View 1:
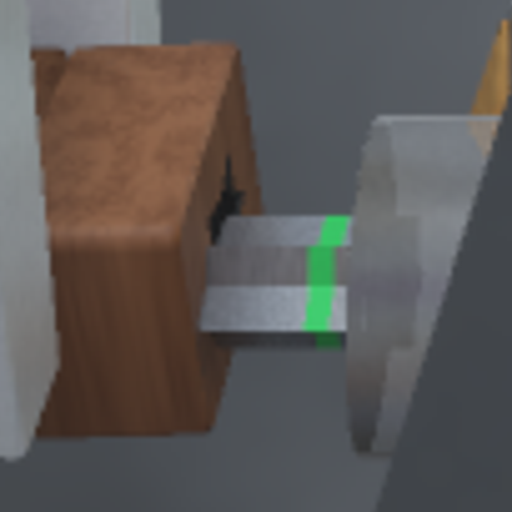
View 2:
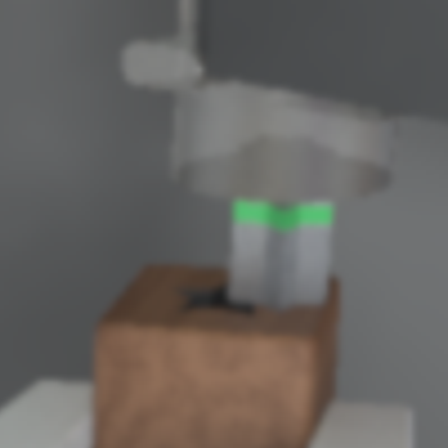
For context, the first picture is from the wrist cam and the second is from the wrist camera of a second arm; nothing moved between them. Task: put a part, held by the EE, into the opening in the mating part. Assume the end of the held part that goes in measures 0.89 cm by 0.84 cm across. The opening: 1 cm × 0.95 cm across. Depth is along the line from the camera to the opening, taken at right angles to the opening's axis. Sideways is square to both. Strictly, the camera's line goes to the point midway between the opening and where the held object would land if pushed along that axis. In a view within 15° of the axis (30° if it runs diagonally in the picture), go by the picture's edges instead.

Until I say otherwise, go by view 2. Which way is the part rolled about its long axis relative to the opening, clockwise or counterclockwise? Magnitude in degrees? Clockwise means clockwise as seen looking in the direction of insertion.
25 degrees clockwise

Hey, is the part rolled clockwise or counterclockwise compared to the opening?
clockwise

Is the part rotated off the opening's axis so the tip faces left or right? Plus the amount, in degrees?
2 degrees left
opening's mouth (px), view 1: (225,231)
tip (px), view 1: (214,283)
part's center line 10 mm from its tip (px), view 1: (350,283)
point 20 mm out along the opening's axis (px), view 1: (489,223)
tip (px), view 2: (276,298)
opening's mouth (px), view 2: (225,297)
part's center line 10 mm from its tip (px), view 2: (284,192)
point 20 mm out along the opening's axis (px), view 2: (234,85)
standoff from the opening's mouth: 0 mm
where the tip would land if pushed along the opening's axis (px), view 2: (276,301)
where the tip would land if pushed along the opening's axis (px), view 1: (211,283)

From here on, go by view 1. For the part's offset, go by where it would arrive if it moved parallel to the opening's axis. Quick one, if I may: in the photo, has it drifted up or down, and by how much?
Down, 4 mm

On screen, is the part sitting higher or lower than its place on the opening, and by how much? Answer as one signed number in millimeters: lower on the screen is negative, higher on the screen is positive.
-4 mm
